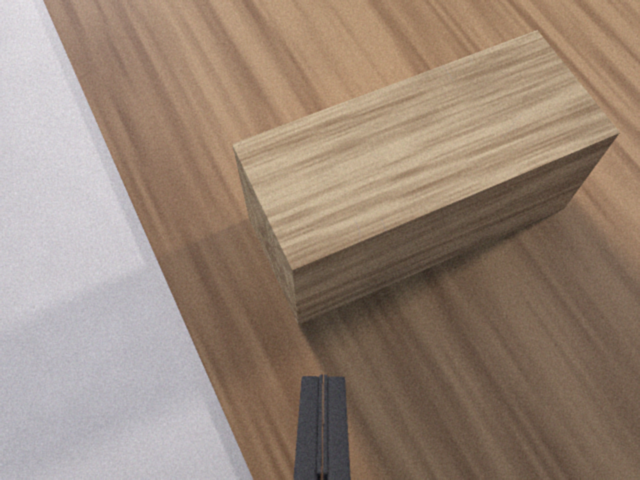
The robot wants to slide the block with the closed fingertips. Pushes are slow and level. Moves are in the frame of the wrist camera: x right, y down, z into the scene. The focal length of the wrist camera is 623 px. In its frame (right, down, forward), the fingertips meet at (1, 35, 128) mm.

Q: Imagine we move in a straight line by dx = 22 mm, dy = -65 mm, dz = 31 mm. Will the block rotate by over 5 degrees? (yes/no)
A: yes
